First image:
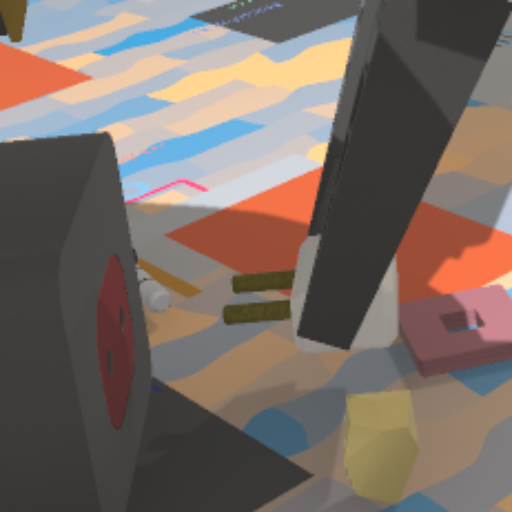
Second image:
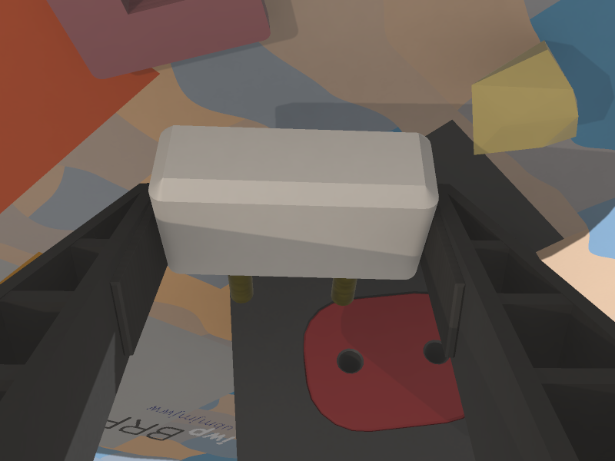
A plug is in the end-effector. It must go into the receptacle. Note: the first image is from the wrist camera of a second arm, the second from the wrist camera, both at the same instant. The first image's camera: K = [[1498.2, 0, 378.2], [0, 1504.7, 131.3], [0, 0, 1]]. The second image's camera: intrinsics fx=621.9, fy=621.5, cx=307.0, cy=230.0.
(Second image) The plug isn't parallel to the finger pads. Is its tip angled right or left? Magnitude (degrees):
2 degrees left

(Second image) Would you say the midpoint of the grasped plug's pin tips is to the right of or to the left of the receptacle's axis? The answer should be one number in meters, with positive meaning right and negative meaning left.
-0.022

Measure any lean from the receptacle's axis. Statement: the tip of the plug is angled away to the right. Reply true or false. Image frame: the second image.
false

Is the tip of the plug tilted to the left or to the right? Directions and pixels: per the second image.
The tip is tilted to the left.

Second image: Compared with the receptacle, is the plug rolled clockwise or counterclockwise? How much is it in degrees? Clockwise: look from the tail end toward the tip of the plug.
7 degrees clockwise

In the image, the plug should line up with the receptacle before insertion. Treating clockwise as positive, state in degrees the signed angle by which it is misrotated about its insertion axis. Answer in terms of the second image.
+7°

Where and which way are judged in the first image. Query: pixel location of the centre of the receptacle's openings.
[116, 339]

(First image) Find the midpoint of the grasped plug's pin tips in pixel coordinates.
[228, 299]

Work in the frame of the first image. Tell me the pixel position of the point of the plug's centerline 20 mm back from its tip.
[315, 291]

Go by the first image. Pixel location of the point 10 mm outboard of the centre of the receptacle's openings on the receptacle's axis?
[162, 335]

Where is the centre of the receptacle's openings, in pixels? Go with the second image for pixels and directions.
[393, 356]

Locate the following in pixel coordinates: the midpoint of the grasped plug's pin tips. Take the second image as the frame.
[292, 295]

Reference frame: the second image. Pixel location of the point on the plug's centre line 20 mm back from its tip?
[293, 233]

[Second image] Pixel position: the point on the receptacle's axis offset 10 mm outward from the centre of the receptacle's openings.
[399, 335]

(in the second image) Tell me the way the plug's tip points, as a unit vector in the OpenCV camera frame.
[-0.03, 0.60, 0.80]

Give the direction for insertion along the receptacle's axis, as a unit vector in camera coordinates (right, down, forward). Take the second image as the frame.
[0.00, 0.60, 0.80]

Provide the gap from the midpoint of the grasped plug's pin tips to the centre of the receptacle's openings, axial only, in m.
0.022

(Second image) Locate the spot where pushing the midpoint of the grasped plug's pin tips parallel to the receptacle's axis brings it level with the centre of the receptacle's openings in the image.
[294, 348]

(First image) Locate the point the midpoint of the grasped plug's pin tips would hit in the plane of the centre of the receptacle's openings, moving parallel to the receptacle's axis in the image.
[131, 309]

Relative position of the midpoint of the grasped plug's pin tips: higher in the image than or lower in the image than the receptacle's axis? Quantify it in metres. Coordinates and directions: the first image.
0.006 m higher

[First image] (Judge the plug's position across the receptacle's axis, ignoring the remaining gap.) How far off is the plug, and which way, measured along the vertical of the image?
6 mm toward the top
